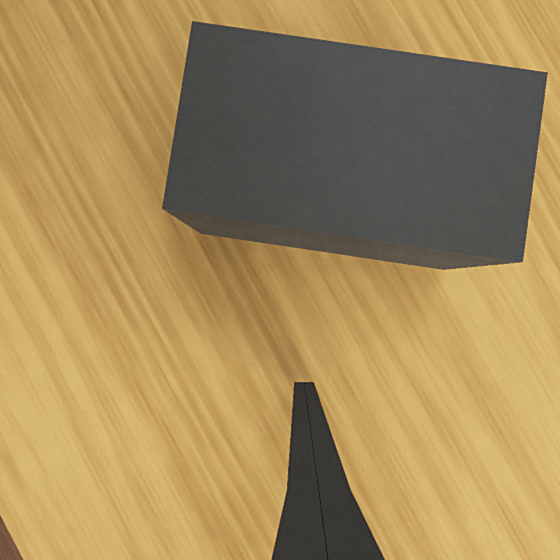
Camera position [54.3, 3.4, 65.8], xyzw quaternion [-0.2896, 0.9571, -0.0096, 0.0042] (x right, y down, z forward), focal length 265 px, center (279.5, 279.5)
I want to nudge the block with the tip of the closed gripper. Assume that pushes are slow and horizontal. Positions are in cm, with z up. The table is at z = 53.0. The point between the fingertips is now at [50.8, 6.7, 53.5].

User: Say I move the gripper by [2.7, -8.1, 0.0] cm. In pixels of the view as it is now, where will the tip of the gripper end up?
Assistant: [351, 208]

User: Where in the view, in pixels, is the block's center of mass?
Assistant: [341, 168]

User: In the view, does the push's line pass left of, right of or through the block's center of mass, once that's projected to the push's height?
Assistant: Right of it

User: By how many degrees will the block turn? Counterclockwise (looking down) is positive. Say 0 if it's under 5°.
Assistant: 14

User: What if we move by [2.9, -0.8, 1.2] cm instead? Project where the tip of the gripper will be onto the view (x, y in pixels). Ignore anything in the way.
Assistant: [258, 341]

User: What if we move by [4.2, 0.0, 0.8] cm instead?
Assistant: [223, 338]
